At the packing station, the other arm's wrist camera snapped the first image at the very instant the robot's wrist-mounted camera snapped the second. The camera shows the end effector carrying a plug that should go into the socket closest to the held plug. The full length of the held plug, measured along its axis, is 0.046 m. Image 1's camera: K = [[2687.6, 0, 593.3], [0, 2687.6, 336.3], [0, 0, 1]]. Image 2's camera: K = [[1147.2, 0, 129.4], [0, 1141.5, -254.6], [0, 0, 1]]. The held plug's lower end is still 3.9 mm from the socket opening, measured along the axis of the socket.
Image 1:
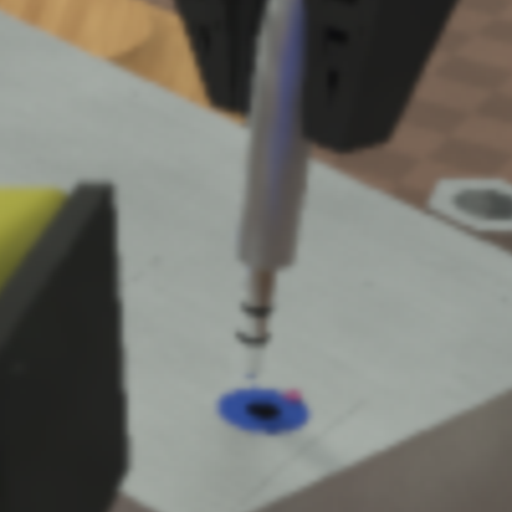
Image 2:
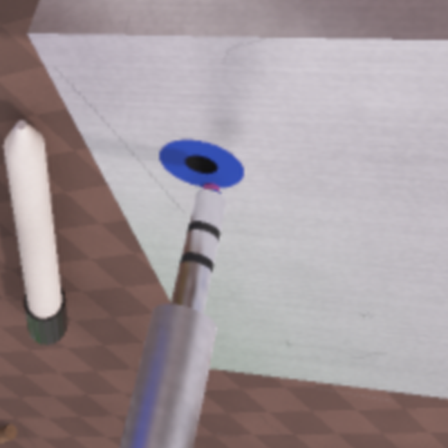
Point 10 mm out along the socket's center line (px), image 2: (183,248)
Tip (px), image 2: (212,194)
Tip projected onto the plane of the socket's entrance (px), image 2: (218,162)
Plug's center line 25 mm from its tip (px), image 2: (158,437)
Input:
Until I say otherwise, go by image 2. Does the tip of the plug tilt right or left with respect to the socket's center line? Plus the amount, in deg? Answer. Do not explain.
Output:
Right, 1°
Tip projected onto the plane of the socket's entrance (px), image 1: (244,404)
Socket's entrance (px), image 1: (263,410)
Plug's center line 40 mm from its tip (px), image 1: (295,22)
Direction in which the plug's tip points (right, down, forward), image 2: [0.25, -0.63, 0.73]
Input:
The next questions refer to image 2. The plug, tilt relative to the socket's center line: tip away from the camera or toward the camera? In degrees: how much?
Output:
0°
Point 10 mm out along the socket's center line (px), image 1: (273,327)
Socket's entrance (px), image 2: (201,164)
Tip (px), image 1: (248,372)
